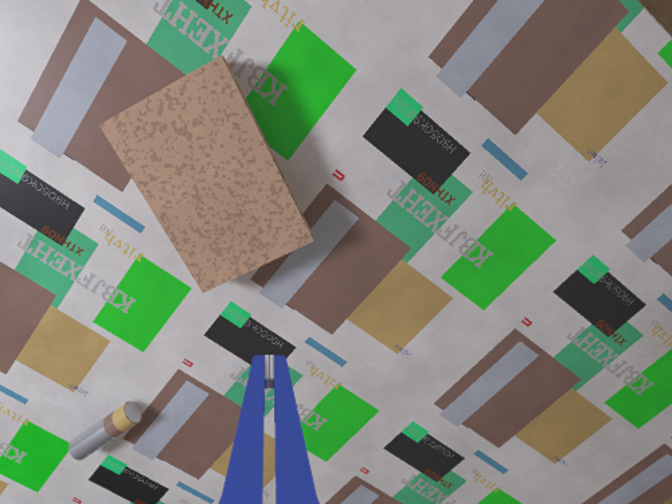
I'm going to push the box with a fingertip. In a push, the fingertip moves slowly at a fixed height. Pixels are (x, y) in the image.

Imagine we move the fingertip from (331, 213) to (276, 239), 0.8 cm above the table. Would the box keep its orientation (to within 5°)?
No.
